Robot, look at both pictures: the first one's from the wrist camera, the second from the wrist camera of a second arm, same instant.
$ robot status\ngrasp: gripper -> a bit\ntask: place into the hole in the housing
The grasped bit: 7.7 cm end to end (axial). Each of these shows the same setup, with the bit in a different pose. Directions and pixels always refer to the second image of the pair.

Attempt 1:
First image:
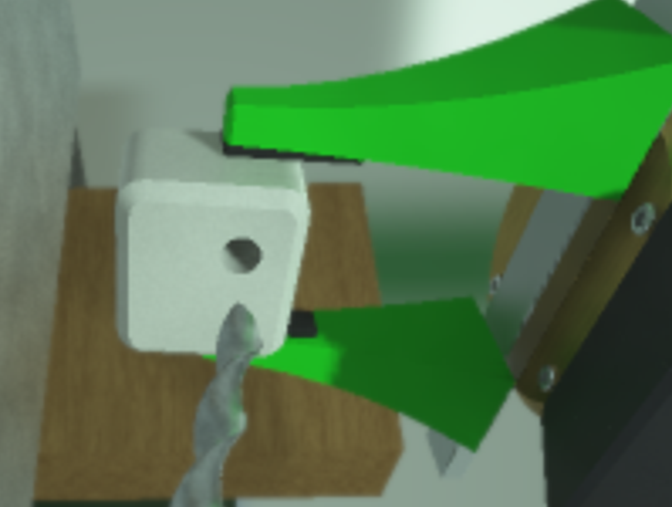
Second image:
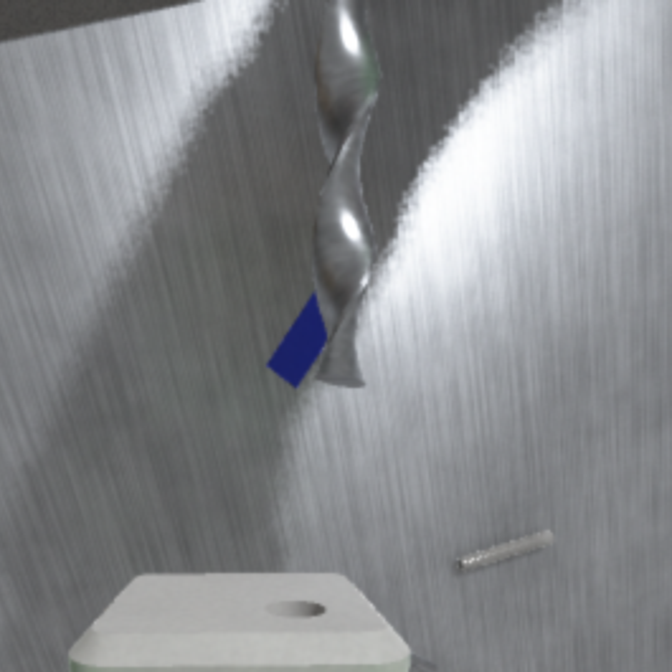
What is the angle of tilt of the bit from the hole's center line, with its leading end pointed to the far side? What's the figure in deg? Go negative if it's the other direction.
-11
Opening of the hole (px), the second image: (295, 608)
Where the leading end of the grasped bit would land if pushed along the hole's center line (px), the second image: (331, 606)

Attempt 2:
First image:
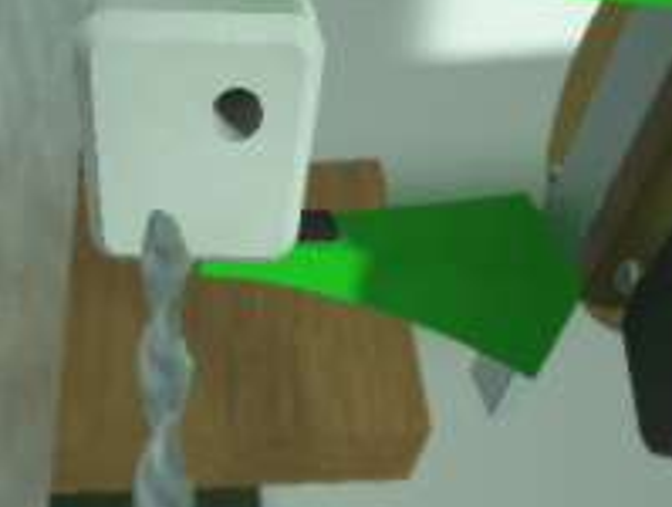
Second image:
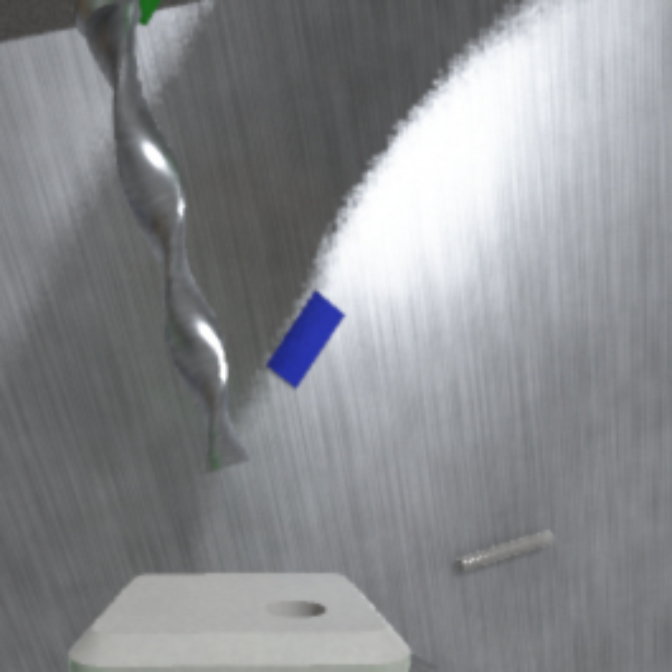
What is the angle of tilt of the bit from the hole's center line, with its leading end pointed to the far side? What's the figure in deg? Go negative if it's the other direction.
1
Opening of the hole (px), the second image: (295, 608)
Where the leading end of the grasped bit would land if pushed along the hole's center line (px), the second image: (231, 590)

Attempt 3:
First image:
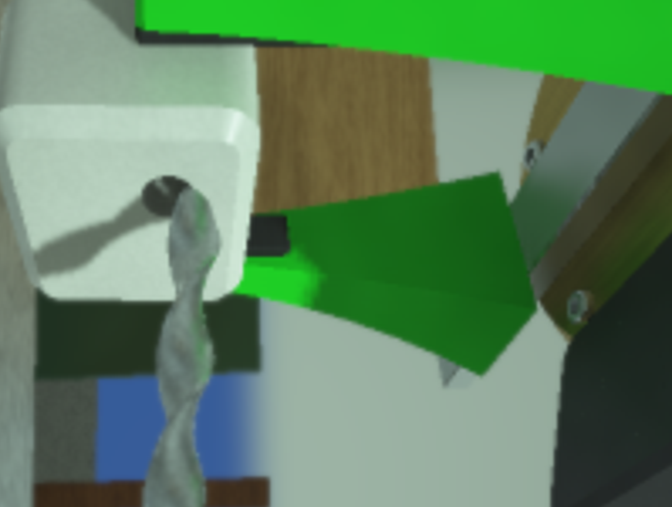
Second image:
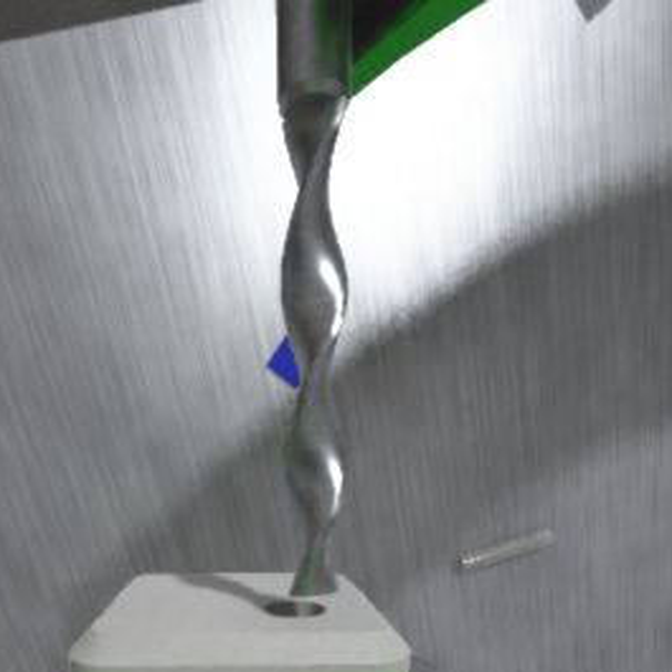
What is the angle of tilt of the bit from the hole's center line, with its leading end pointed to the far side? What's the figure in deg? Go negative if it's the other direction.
-4
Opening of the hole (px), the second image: (295, 608)
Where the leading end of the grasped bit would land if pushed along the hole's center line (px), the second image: (314, 617)
